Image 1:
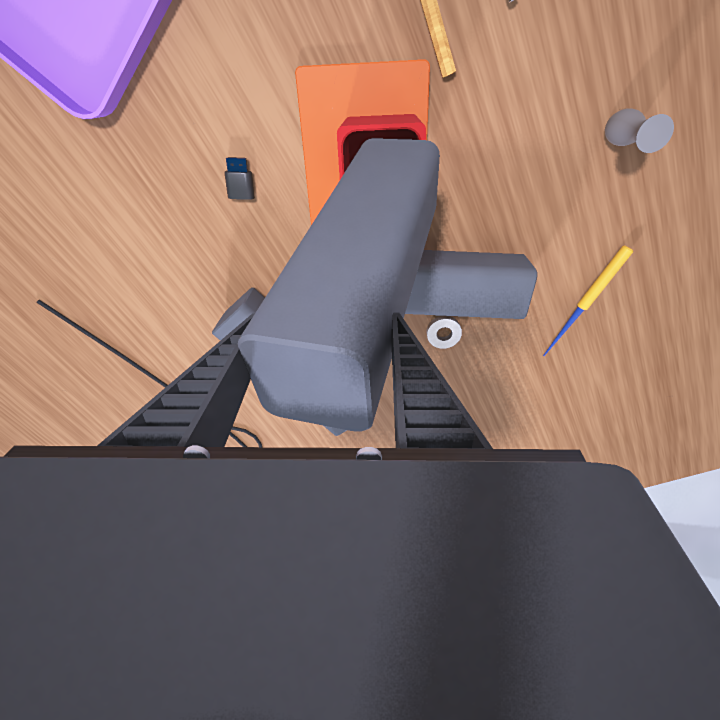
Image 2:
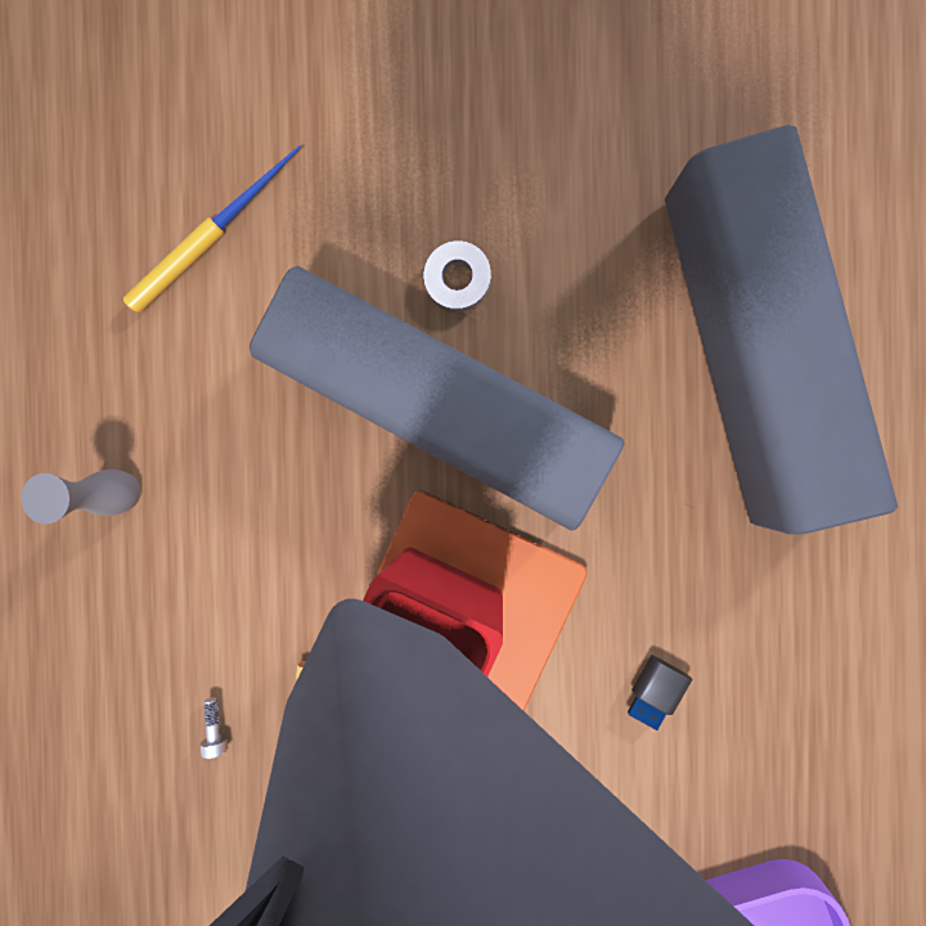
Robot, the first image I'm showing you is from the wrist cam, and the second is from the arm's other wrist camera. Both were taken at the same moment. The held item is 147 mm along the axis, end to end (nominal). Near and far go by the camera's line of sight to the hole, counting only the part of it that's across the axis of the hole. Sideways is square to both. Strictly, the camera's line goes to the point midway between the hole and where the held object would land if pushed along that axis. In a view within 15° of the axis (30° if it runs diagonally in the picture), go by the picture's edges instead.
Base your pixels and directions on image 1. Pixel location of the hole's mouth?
(381, 172)
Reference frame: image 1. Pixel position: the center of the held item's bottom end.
(399, 178)
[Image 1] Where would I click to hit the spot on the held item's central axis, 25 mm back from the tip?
(389, 201)
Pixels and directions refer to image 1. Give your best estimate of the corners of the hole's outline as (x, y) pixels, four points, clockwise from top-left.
(341, 131), (420, 128), (418, 210), (346, 212)
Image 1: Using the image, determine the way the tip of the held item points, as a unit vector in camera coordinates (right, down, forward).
[0.26, -0.72, 0.64]
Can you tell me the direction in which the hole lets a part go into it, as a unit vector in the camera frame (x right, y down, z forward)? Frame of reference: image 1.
[0.04, -0.56, 0.83]
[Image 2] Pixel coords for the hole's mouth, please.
(410, 669)
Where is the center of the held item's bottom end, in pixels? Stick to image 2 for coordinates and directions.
(371, 680)
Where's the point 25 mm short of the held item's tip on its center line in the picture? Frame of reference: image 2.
(379, 707)
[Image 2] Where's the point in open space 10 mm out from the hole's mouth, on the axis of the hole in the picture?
(405, 681)
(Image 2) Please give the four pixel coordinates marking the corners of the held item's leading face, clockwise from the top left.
(341, 595), (453, 643), (401, 766), (281, 721)
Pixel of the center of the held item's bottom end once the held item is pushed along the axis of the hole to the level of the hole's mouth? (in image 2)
(384, 657)
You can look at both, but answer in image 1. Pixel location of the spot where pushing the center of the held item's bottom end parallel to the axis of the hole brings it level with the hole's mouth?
(398, 171)
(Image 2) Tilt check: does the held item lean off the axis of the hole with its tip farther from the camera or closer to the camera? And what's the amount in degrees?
15° farther
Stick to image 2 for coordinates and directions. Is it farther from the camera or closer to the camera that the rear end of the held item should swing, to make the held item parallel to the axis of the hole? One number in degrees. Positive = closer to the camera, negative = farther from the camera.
-15
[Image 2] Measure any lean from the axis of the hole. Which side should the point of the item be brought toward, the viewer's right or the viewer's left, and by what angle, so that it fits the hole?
The viewer's right, 13°
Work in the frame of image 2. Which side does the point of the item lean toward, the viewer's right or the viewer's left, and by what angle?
The viewer's left, 13°
